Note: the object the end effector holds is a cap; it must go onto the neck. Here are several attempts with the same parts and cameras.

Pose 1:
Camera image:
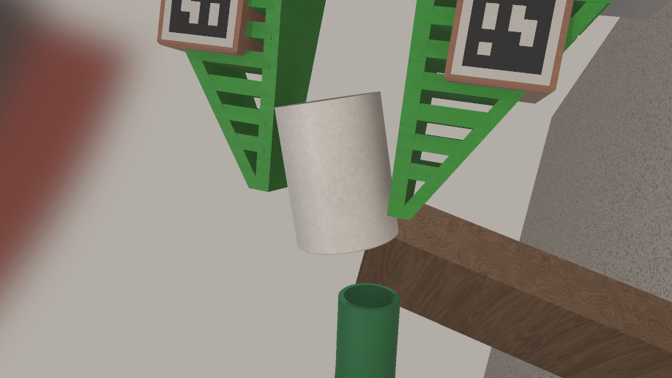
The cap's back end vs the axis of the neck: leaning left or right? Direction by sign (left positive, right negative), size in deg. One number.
11
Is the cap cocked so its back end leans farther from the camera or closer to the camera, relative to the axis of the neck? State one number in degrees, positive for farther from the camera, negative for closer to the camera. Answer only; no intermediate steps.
3
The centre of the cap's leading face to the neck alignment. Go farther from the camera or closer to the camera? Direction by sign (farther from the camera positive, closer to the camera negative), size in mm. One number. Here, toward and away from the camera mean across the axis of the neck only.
15.2
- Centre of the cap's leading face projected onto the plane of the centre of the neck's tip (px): (344, 326)

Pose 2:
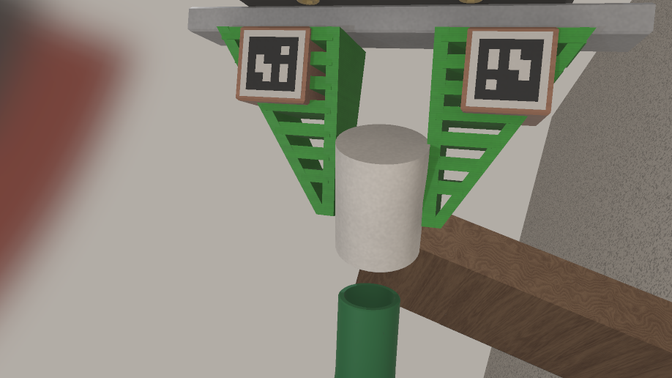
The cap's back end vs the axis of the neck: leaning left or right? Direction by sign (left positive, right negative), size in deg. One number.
0
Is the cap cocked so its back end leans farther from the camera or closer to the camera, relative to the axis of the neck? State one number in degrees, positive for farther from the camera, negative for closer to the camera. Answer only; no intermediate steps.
-16
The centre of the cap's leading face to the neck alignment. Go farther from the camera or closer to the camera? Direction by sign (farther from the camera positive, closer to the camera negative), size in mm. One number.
-5.4
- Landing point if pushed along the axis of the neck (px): (374, 286)

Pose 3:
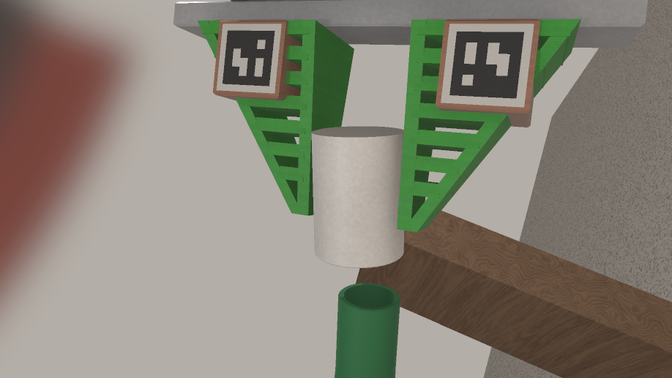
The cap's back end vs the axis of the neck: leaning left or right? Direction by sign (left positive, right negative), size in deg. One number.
3
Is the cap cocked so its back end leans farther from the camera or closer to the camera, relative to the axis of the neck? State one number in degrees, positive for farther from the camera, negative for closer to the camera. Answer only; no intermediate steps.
1
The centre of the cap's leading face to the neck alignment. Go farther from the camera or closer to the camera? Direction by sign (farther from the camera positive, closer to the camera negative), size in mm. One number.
1.9
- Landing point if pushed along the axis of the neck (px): (356, 298)
